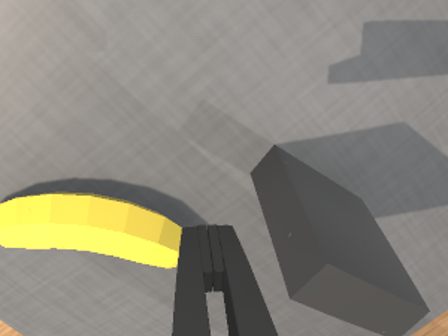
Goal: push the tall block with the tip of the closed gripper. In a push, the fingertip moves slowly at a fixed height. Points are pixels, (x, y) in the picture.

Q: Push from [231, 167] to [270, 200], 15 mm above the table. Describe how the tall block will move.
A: It slides, and turns counterclockwise by about 15° (seen from above).
